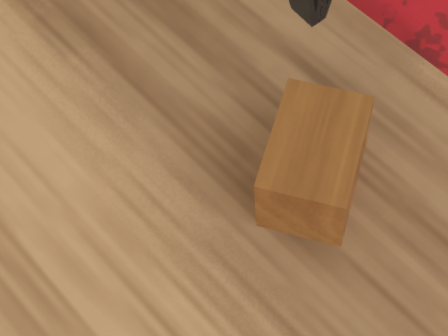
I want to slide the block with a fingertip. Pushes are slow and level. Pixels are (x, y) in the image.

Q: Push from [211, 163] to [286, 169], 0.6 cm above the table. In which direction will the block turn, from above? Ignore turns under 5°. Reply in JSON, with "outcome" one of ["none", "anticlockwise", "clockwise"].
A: {"outcome": "none"}

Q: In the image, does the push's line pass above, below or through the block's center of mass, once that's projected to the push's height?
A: Through it

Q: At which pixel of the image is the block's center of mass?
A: [314, 162]

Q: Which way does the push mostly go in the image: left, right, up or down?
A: right
